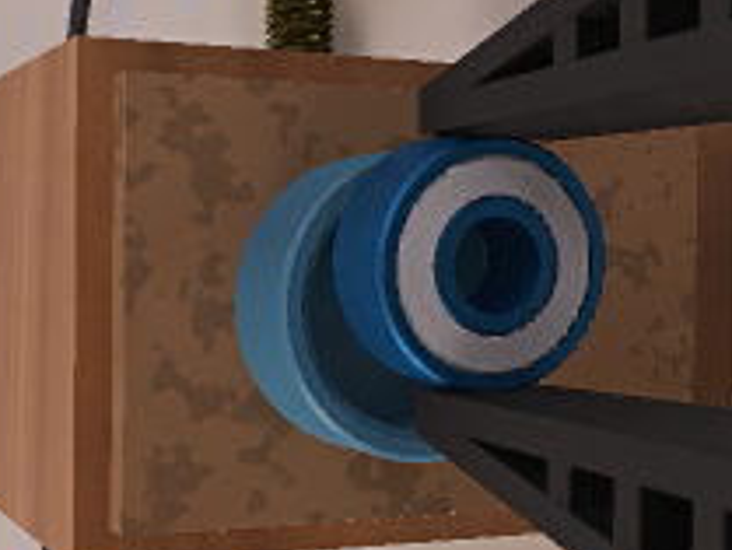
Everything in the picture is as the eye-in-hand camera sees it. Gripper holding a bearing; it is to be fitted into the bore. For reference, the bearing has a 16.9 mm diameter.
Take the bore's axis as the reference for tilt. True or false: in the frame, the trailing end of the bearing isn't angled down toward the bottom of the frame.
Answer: False

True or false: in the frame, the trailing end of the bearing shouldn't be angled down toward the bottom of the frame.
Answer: True

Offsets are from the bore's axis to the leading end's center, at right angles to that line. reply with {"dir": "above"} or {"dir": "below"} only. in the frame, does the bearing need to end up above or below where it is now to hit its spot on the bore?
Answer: {"dir": "below"}

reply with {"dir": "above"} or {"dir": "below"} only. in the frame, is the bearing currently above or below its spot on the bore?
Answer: {"dir": "above"}

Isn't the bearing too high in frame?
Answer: Yes
